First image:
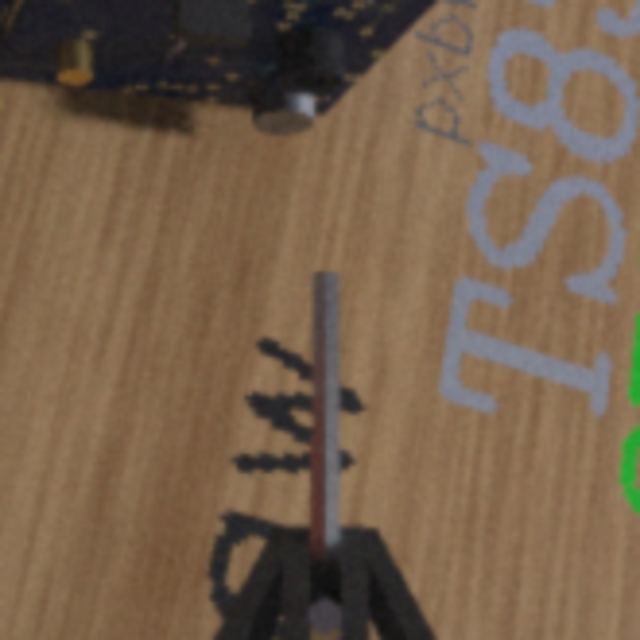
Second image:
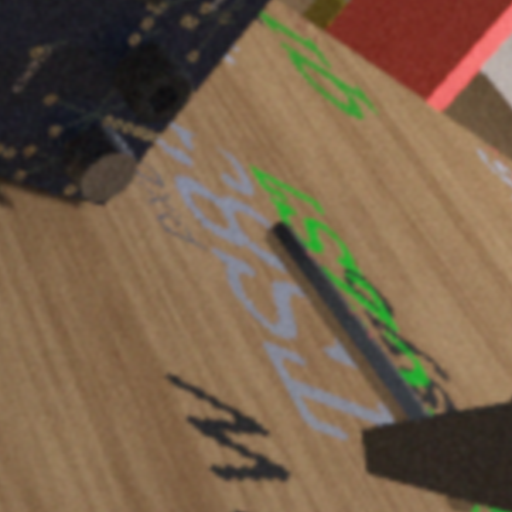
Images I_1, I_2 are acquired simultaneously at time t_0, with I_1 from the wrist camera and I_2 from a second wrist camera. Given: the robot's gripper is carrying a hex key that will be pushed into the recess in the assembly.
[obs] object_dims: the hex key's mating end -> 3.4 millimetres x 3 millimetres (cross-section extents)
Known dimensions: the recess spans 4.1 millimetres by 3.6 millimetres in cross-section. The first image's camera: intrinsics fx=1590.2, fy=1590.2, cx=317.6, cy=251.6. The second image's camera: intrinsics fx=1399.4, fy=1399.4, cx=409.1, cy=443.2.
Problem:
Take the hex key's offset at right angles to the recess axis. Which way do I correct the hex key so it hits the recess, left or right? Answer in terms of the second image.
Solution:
left
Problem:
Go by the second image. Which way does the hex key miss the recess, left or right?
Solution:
right
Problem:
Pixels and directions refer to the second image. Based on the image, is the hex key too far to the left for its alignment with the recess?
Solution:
No
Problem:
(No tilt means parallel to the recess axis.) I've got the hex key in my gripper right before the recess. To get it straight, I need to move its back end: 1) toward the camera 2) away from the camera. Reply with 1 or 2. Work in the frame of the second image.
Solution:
2
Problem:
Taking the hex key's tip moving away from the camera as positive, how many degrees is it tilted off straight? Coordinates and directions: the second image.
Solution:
4°
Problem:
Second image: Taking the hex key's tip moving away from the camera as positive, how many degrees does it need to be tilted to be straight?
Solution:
-4°
